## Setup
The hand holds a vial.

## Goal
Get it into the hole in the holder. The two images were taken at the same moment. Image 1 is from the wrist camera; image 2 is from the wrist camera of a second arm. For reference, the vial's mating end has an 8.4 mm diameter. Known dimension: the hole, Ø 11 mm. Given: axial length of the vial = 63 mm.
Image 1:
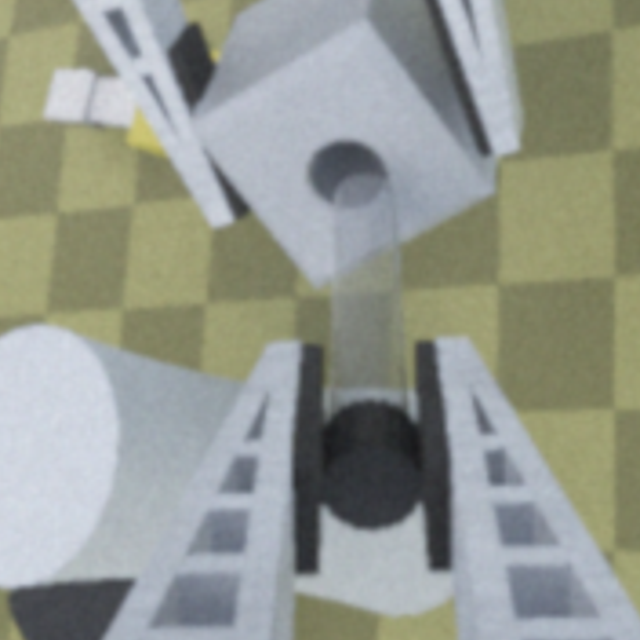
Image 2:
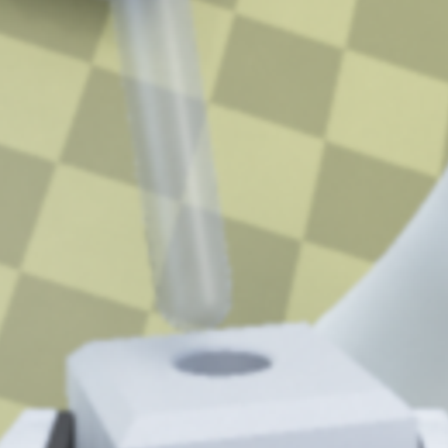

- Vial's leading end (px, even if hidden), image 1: (364, 189)
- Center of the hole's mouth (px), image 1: (347, 176)
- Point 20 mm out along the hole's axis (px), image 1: (329, 253)
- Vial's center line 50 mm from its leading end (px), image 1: (369, 408)
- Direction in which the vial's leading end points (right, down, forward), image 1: [-0.01, -0.40, 0.92]
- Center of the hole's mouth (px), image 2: (222, 360)
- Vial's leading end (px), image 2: (199, 330)
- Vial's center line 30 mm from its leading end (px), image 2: (159, 61)
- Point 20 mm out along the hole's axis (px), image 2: (219, 181)
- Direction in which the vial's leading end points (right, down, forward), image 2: [0.14, 0.98, 0.16]
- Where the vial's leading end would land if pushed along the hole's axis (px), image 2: (199, 357)
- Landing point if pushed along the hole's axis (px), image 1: (367, 178)
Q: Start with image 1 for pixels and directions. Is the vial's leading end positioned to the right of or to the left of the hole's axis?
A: Right
